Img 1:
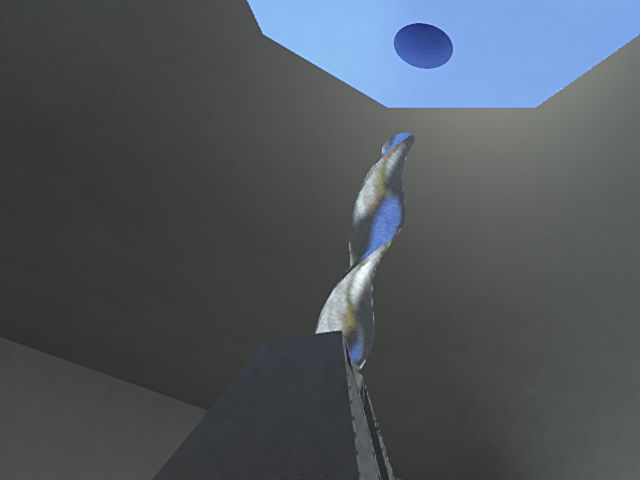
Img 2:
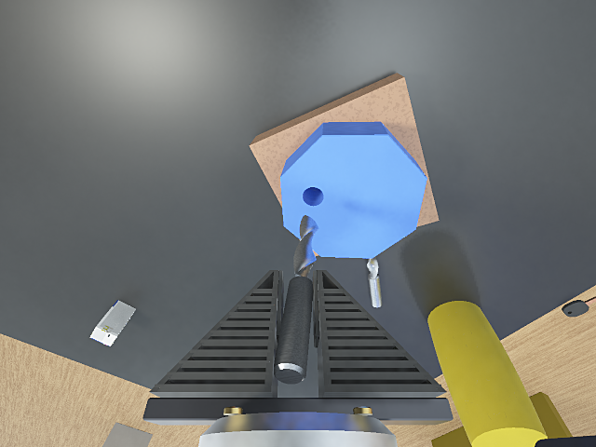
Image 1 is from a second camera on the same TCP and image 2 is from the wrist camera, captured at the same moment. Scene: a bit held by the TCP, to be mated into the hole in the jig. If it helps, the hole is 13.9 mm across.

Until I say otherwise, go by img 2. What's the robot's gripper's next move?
It's lined up and straight, so push it straight in.
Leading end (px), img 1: (397, 145)
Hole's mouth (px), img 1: (423, 46)
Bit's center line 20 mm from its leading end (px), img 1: (375, 224)
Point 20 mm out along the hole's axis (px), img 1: (404, 111)
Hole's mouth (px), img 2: (313, 196)
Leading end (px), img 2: (310, 221)
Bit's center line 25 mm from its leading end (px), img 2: (306, 248)
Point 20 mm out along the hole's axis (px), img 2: (311, 212)
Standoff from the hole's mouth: 29 mm
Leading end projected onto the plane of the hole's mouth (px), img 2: (312, 197)
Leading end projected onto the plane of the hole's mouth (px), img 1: (426, 47)
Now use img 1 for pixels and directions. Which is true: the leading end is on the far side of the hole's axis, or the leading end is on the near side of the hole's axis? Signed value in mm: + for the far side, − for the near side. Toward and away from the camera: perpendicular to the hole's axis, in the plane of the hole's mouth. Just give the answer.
0
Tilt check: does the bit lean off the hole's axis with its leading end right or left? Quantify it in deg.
0°
